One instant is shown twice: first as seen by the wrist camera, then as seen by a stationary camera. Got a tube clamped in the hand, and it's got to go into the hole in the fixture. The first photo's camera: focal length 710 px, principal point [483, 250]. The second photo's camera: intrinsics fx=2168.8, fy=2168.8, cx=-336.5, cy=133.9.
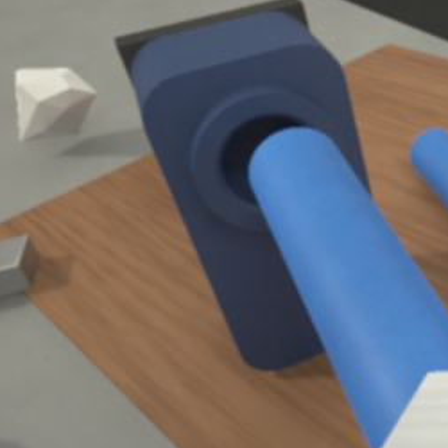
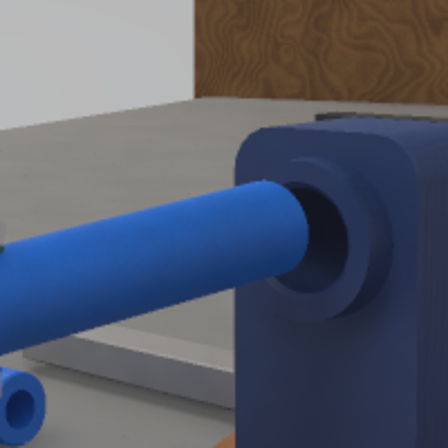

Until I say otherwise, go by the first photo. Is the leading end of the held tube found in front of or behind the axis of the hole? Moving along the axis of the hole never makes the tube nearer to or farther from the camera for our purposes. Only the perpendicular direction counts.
In front

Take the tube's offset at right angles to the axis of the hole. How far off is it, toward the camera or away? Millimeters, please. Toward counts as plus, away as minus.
+4 mm

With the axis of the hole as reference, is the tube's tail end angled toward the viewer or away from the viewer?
Away

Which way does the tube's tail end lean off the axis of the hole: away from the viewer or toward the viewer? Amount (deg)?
Away, 4°

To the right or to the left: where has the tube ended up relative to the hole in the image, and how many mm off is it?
To the right, 4 mm

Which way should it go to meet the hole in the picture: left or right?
Left
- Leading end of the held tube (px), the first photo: [296, 170]
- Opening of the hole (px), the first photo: [273, 165]
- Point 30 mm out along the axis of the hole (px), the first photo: [307, 226]
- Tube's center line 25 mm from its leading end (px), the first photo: [330, 231]
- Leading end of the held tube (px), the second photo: [268, 227]
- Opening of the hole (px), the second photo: [298, 241]
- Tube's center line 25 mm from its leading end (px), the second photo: [191, 248]
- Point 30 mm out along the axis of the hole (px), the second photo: [209, 257]
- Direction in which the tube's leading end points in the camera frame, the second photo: [0.79, -0.14, 0.59]
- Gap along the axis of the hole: 14 mm
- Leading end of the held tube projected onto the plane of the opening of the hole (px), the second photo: [310, 220]
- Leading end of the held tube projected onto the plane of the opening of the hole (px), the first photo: [280, 144]

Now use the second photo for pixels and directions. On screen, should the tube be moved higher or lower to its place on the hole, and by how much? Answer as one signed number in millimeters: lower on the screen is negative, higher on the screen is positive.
-4 mm

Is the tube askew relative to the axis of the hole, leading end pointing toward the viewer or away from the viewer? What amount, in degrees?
Toward, 1°
